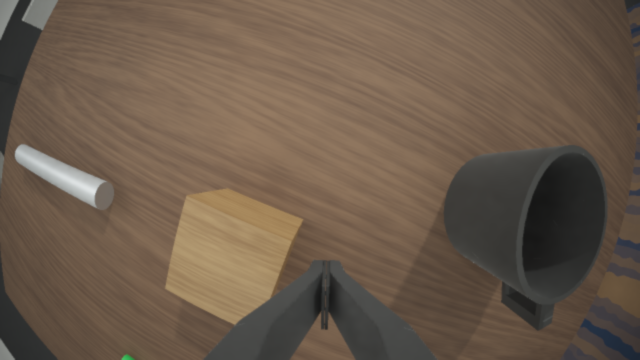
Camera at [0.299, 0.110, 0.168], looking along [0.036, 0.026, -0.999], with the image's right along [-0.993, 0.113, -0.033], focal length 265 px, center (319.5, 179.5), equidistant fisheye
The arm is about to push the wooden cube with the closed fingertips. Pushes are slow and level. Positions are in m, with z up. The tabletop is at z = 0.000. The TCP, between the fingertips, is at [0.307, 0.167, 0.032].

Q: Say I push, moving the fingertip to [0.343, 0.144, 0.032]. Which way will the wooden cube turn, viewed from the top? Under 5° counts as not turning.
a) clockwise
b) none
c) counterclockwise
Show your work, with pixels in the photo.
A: The push goes from [325, 279] to [254, 244].
In the photo, it goes mostly left.
The center of mass is at [238, 253].
The push's line passes above the center of mass.
Pushing left, above the center of mass, turns it counterclockwise.
Answer: c

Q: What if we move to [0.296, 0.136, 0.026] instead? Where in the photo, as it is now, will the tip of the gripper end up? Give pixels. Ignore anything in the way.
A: [340, 220]

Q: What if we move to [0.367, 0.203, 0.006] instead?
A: [247, 315]
